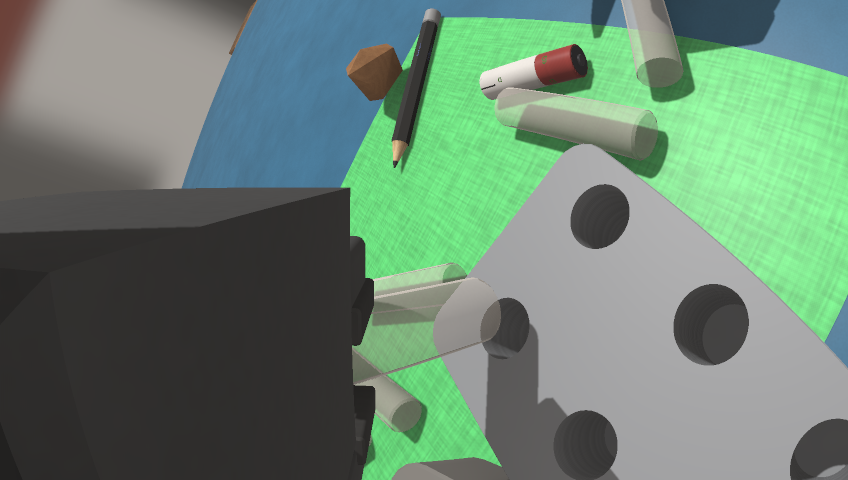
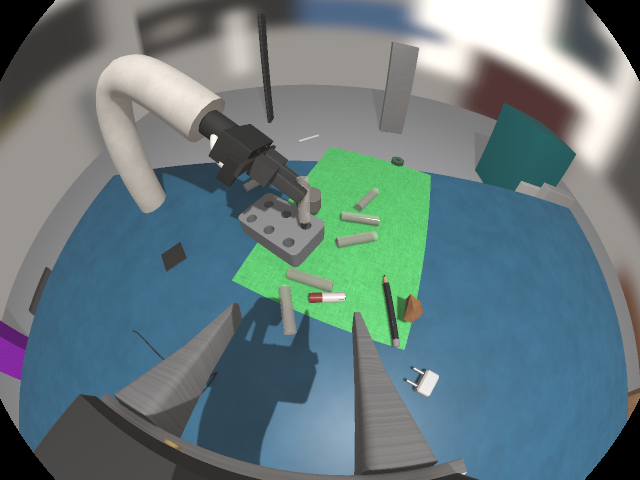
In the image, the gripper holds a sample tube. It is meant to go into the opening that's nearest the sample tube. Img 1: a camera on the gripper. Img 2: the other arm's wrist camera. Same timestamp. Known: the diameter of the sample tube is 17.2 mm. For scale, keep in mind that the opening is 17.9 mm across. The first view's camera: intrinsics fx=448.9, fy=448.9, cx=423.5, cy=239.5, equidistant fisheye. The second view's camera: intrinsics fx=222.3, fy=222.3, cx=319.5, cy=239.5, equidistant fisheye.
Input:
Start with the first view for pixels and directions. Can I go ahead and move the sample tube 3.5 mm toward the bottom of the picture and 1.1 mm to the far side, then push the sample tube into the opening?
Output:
Not yet. Tilt the sample tube's back end 20° toward the top of the picture, pivoting on its tip. Then make that move, and guide it straight in.
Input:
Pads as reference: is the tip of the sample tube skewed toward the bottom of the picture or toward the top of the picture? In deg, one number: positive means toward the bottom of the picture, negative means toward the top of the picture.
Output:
0
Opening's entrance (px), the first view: [503, 328]
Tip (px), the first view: [478, 309]
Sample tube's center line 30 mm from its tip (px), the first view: [385, 334]
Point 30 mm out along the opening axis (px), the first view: [427, 312]
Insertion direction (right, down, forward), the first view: [0.74, 0.27, 0.62]
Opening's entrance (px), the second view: [305, 225]
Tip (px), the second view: [304, 221]
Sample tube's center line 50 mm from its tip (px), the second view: [303, 190]
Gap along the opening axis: 13.7 mm
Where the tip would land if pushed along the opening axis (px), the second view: [304, 227]
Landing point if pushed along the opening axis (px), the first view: [509, 316]
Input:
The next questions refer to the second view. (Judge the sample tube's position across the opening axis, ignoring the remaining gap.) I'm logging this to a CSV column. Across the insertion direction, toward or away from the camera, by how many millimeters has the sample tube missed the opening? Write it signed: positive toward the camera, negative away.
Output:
3.4
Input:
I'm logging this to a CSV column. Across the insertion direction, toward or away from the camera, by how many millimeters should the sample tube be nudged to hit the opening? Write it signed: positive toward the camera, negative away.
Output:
-3.4
